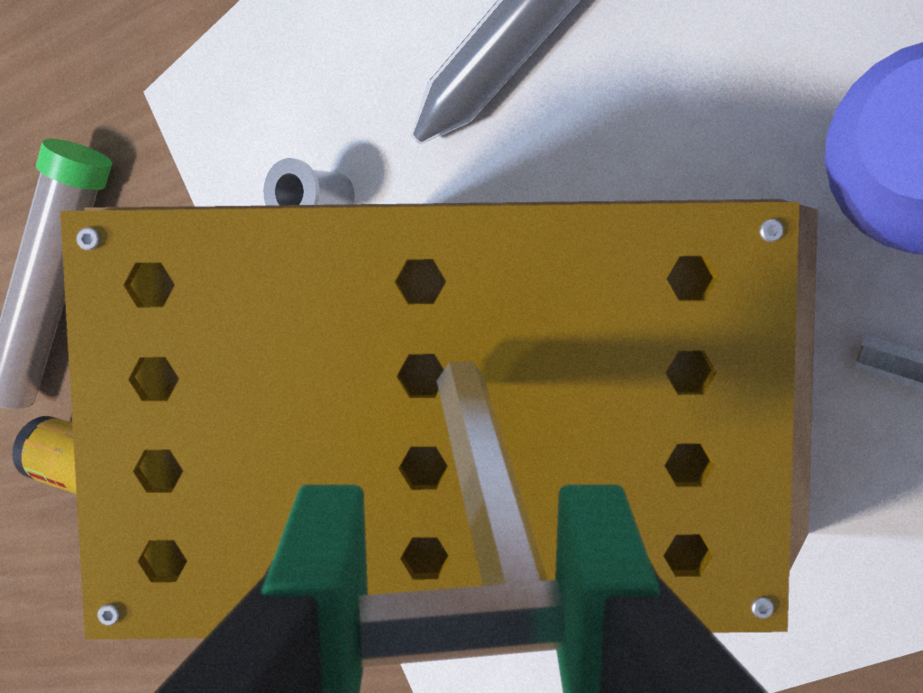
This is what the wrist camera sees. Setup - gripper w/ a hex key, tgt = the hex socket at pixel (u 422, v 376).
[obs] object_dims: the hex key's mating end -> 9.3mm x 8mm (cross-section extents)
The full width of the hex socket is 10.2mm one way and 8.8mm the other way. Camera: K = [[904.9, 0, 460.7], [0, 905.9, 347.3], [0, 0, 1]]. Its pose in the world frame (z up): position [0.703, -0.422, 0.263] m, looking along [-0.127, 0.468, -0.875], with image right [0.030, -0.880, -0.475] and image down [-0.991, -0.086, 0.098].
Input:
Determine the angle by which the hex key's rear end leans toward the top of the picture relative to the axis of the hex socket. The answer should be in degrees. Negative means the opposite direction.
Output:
-23
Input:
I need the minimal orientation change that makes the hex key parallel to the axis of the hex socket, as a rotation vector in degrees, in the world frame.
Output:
[-9, 20, 11]
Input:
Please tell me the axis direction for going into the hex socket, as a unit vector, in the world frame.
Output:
[-0.02, 0.47, -0.88]
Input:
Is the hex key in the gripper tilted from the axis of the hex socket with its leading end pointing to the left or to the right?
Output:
Left
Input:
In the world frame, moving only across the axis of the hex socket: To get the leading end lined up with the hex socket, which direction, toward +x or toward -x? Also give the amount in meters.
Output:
-x, 0.001 m
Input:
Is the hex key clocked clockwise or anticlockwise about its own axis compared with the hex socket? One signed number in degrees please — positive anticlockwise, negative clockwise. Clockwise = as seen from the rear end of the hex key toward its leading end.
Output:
-1
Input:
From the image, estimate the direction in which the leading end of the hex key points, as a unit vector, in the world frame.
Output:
[0.36, 0.57, -0.74]
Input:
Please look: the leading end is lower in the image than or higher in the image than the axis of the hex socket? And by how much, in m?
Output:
0.000 m
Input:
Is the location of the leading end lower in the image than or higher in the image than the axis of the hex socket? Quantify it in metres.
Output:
0.000 m
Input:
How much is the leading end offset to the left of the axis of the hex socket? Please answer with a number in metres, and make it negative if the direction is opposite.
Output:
-0.008
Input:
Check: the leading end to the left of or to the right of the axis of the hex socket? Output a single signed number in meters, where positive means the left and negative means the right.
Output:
-0.008
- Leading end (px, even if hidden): (460, 378)
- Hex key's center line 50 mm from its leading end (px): (508, 555)
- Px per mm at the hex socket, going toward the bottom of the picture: 5.0
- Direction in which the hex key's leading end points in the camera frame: [-0.14, -0.48, 0.87]
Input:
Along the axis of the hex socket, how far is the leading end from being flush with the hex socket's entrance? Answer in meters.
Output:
Can't tell exactly from nearly end-on: probably 0.000 to 0.018 m. A side view would settle it.
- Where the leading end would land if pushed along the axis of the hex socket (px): (460, 374)
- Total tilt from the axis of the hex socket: 24°
